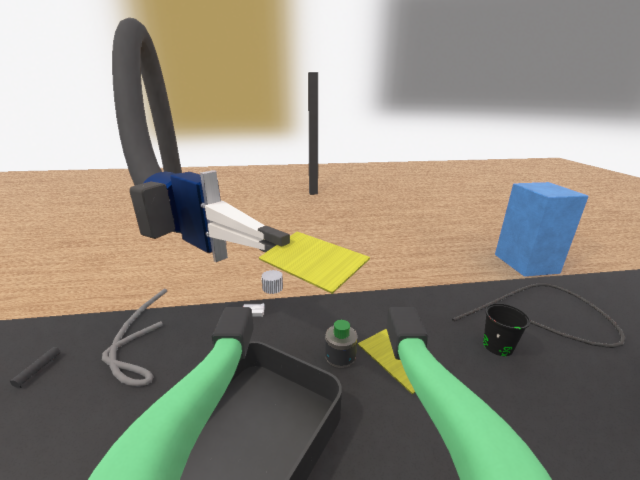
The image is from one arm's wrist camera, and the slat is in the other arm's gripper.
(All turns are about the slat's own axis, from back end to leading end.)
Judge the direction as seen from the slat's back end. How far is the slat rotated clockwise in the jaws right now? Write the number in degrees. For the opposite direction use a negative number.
12
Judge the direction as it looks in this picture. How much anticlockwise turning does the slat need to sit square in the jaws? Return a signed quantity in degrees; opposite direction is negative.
-12
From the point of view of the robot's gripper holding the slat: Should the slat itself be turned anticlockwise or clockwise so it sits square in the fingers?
anticlockwise
